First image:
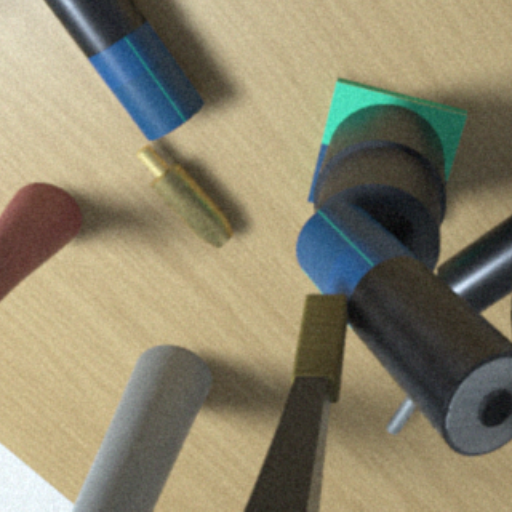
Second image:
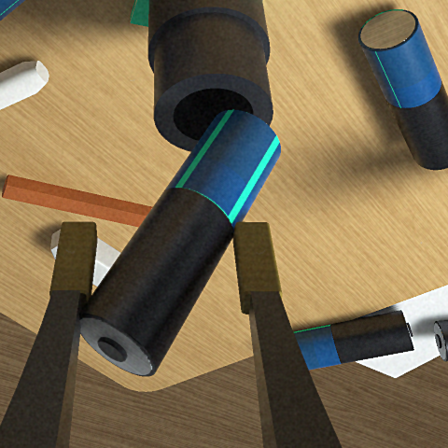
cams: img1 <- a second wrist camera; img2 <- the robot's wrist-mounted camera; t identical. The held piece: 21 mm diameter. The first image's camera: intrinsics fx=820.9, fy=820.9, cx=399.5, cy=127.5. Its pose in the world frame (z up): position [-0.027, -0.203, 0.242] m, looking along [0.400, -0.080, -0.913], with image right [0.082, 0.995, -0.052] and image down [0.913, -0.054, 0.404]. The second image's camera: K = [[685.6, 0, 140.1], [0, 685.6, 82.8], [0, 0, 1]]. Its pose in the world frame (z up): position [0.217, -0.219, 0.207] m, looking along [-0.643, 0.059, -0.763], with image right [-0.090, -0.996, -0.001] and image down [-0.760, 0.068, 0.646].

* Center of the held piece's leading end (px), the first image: [335, 241]
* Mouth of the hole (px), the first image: [374, 245]
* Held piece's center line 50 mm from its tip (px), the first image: [436, 346]
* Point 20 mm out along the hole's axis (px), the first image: [369, 285]
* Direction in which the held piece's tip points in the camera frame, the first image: [-0.46, -0.30, 0.83]
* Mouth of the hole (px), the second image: [213, 116]
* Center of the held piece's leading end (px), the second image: [246, 137]
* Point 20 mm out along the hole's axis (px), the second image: [217, 172]
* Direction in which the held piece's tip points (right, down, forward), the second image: [0.51, -0.61, 0.61]
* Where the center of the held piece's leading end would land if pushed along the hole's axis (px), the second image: [244, 124]
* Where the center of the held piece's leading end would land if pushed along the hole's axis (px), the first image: [337, 232]
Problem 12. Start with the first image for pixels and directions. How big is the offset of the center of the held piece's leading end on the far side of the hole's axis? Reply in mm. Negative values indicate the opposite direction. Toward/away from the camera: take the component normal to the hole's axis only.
-1.7
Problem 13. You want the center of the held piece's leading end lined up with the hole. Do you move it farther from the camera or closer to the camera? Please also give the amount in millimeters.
Farther, 1.7 mm
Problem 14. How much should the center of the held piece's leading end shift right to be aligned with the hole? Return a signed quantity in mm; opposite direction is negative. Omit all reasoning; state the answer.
9.8
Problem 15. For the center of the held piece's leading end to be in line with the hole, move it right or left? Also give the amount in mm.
Right, 9.8 mm
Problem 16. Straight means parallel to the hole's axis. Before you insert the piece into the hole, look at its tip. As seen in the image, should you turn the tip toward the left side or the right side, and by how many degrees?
The right side, 29.0 degrees
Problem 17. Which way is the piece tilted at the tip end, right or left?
Left
